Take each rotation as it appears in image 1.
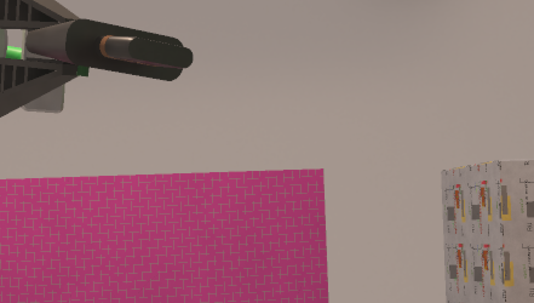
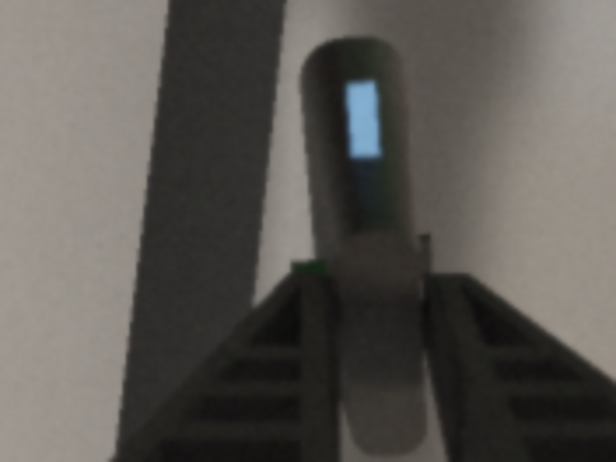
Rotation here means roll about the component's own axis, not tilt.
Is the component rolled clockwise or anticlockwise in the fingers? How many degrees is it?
4.7 deg clockwise

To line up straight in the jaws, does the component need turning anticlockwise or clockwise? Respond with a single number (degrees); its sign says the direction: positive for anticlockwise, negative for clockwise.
4.7
